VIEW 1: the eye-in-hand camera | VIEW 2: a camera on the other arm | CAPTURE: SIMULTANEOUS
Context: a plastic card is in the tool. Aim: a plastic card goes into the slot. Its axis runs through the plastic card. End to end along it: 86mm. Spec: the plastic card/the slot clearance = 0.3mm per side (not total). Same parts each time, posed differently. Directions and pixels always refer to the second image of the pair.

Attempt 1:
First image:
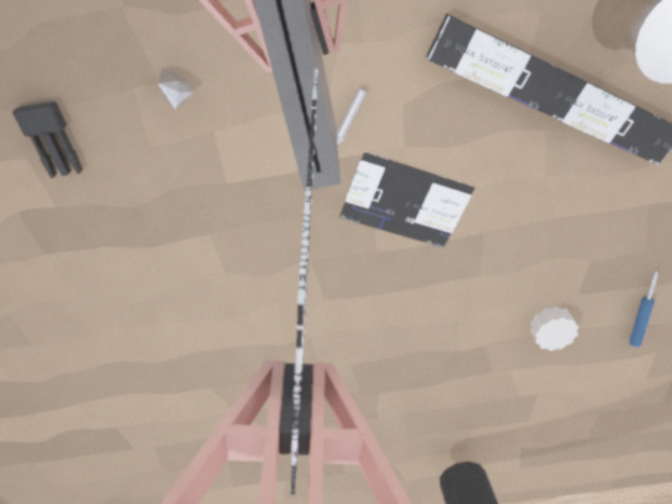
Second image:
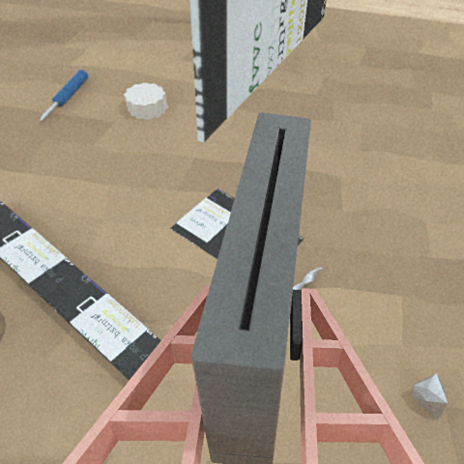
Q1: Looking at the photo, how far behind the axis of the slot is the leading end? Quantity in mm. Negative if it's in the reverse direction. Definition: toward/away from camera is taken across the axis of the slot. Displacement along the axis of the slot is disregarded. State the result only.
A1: 12
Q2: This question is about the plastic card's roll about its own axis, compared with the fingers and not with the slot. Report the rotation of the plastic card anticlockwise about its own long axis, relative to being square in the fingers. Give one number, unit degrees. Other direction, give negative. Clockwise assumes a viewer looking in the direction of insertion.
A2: 0
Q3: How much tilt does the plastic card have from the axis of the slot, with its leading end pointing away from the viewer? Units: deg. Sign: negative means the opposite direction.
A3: 0
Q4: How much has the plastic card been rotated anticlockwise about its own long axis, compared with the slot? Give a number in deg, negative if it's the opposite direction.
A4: -15
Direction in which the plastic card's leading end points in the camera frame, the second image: [-0.13, 0.70, 0.70]
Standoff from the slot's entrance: 22 mm

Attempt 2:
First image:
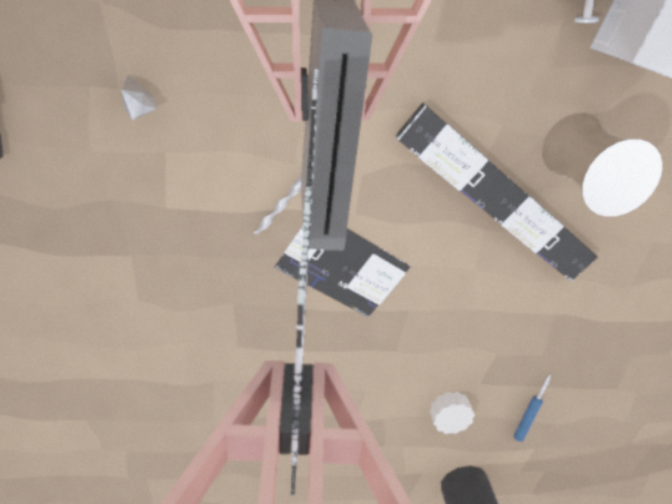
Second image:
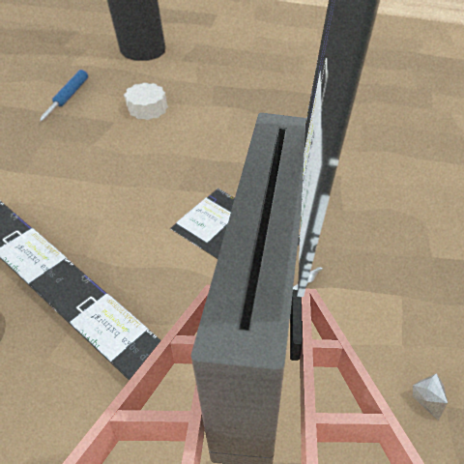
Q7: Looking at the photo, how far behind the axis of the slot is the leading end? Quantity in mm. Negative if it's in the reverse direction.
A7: 2
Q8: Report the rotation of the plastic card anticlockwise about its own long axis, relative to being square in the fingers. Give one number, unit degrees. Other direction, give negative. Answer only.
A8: 0
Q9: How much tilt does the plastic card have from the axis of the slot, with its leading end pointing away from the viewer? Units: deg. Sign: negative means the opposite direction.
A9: -4
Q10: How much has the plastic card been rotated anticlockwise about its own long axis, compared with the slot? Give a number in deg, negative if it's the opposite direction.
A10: 2
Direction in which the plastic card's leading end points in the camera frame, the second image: [-0.18, 0.75, 0.64]
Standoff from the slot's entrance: 3 mm

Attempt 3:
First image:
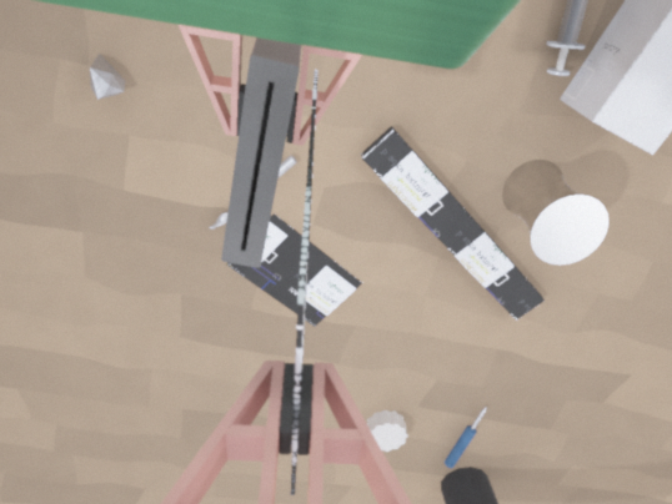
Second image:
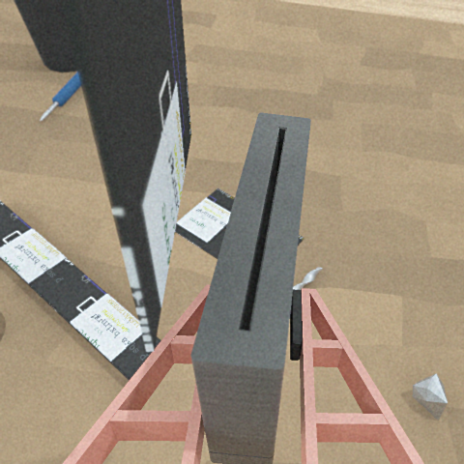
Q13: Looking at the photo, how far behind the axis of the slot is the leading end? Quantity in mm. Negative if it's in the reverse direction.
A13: -5
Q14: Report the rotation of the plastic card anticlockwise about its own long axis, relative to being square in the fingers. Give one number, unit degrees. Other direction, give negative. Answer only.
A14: 0
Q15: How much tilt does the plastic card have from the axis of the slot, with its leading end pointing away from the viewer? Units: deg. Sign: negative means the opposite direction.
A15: -4
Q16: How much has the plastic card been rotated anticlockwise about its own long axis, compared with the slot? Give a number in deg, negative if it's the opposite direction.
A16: 10
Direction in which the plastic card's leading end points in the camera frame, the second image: [-0.11, 0.75, 0.66]
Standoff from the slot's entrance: 3 mm

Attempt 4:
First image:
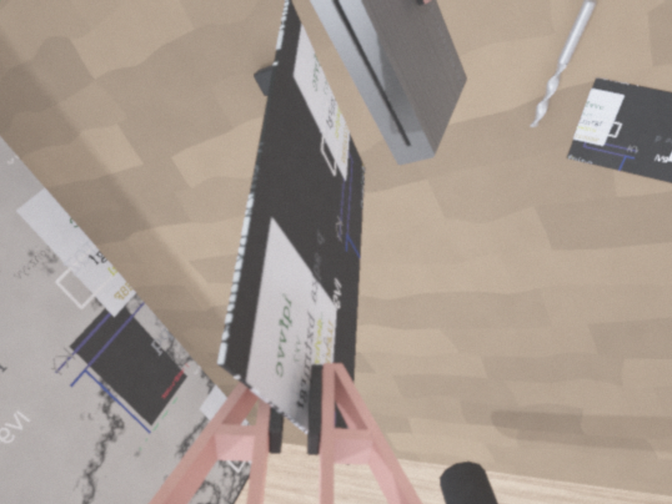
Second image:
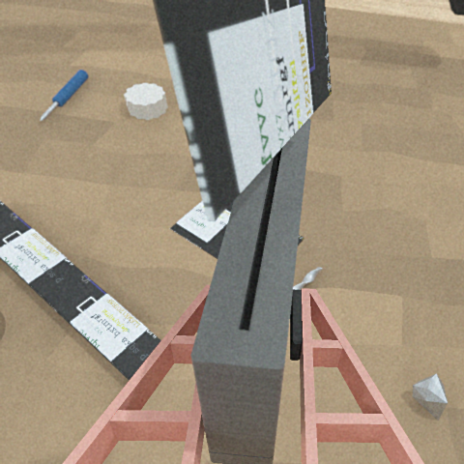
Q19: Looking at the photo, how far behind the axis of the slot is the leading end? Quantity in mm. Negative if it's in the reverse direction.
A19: -2
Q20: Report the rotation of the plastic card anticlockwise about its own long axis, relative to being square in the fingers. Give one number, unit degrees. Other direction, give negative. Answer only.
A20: 24
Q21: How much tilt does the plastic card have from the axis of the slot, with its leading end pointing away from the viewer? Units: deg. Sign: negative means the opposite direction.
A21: -15
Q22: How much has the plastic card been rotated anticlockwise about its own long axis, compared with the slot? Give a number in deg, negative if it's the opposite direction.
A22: -13
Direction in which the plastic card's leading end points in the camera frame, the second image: [0.10, 0.85, 0.51]
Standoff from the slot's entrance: 16 mm

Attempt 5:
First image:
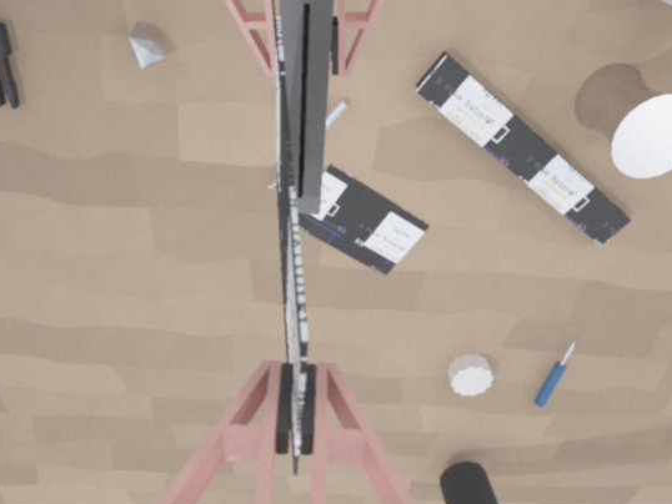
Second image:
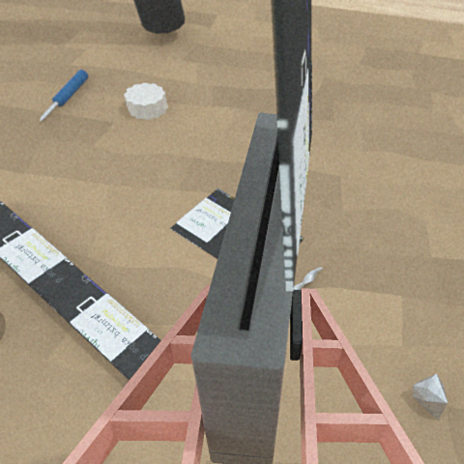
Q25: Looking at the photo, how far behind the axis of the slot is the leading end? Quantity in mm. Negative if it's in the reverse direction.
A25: -1
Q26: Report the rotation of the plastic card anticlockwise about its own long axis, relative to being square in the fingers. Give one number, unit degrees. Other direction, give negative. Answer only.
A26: -1
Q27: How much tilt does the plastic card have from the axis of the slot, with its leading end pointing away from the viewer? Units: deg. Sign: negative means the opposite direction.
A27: -10
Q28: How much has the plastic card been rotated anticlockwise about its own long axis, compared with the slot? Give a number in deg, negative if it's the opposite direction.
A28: 0
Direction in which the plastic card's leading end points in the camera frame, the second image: [0.01, 0.82, 0.57]
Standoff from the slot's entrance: 5 mm
